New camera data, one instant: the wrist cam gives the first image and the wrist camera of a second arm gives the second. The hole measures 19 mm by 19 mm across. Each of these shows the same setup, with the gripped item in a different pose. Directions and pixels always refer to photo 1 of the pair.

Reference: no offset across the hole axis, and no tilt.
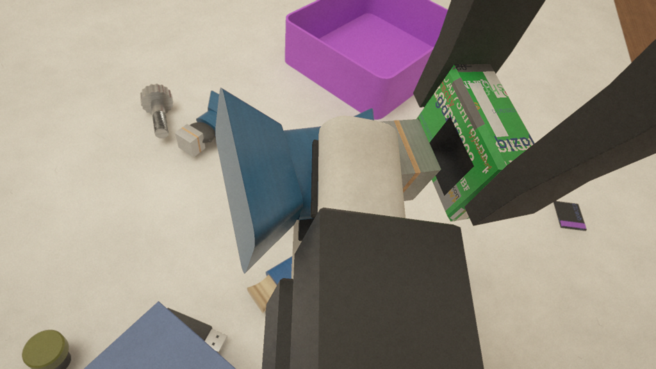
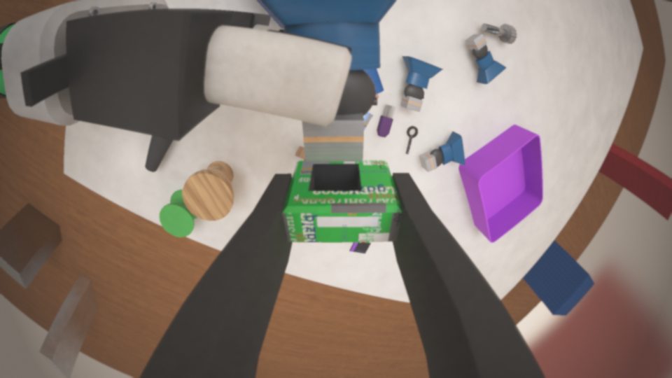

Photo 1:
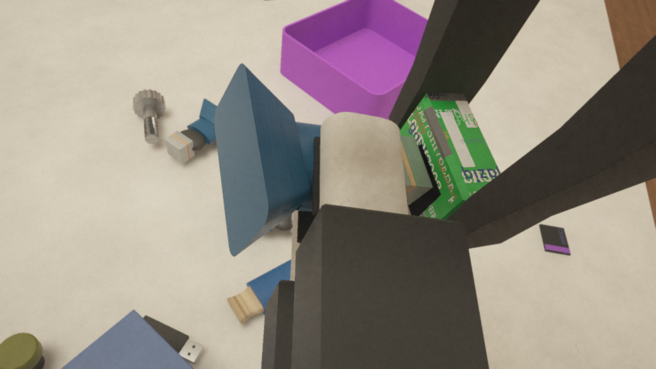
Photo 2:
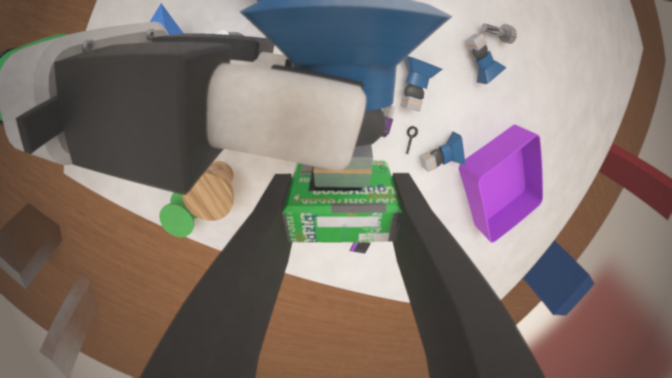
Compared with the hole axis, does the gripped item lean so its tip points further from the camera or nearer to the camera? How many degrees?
Further, 10.8°

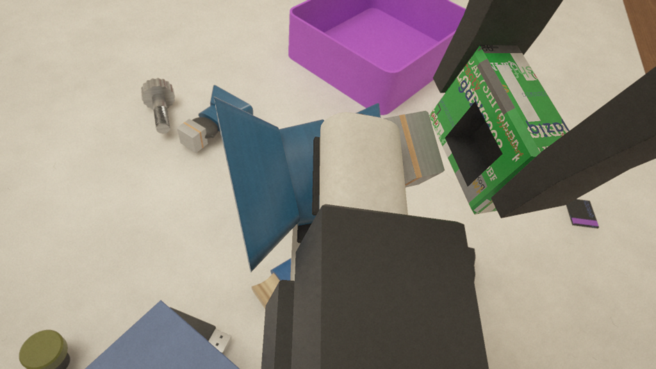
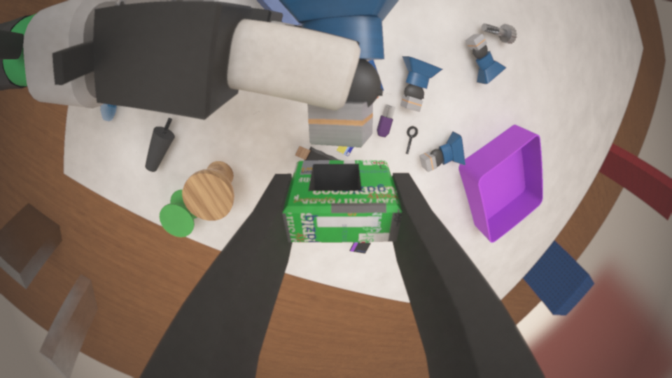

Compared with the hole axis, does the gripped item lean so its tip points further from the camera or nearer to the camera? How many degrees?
Nearer, 8.7°

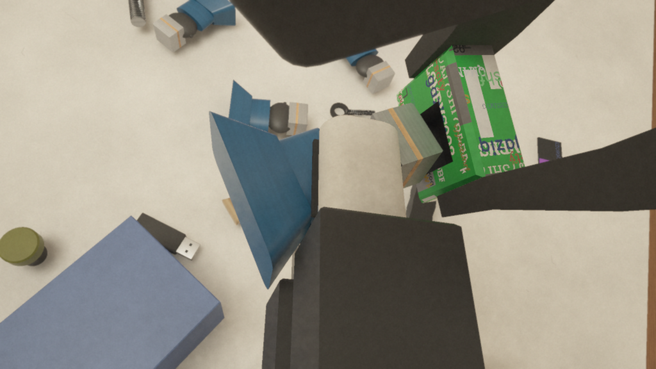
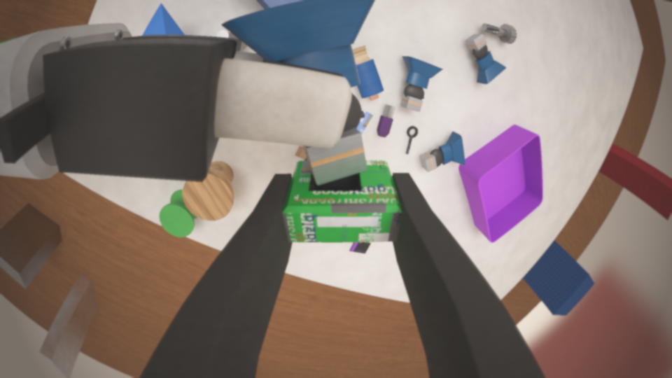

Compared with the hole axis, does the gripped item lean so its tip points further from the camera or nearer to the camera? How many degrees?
Nearer, 0.6°

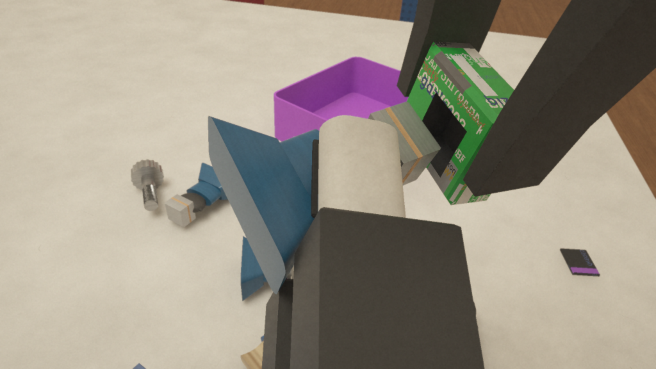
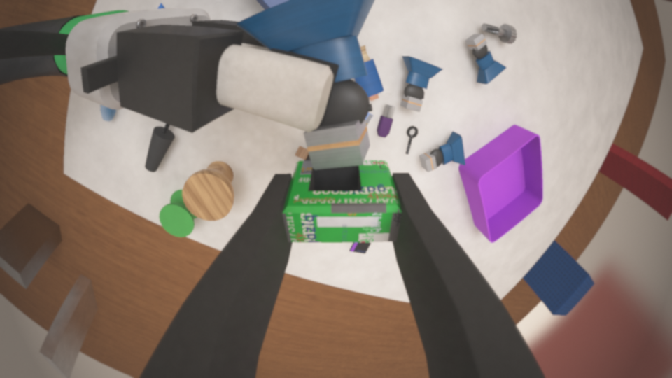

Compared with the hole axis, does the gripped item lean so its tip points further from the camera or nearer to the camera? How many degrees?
Further, 2.4°

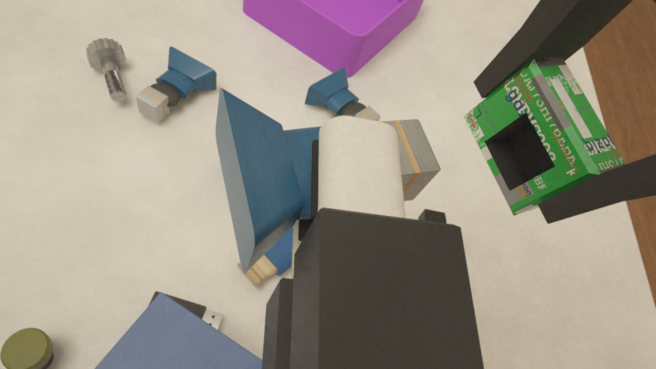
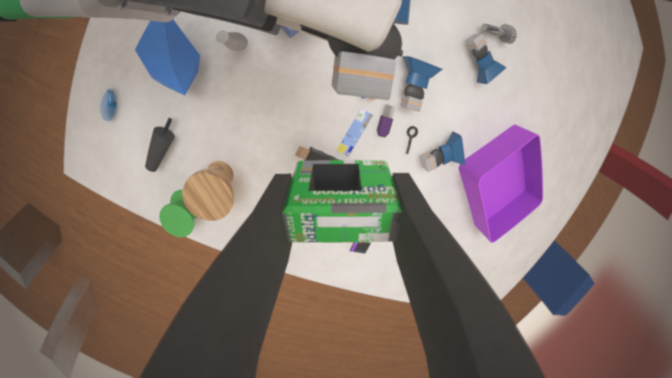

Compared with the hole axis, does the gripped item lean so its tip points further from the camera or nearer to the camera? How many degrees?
Nearer, 8.1°
